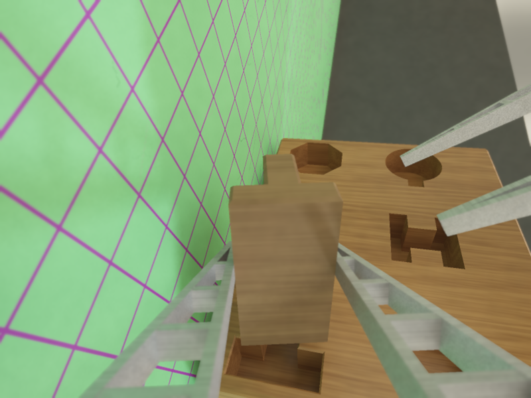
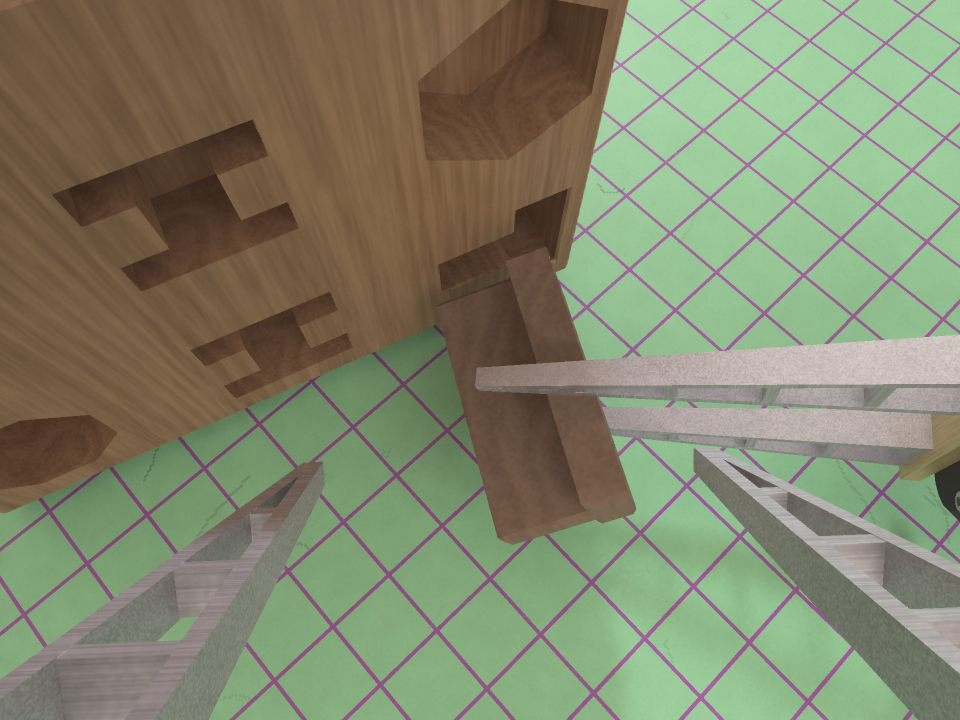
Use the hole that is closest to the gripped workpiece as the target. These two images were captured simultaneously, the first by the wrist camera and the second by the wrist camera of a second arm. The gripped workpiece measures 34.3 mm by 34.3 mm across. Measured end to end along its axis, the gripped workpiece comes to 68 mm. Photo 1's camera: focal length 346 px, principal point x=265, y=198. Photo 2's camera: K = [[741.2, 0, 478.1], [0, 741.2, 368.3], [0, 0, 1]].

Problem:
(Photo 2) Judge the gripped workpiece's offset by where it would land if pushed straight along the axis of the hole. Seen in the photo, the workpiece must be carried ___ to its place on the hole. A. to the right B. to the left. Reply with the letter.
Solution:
A
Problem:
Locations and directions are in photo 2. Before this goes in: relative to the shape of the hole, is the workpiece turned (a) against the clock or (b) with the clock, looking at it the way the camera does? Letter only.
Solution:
a
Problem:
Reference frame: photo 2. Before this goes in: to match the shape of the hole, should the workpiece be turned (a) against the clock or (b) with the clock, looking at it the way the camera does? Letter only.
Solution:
b
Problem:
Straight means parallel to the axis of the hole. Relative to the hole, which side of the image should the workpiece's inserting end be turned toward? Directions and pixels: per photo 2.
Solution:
Left
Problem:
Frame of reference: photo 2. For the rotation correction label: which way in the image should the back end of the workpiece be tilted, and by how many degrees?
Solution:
Right, 11°
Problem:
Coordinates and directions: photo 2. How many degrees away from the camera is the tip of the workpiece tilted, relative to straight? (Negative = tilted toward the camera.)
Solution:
4°
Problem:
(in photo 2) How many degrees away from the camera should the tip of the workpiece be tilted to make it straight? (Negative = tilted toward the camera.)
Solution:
-4°
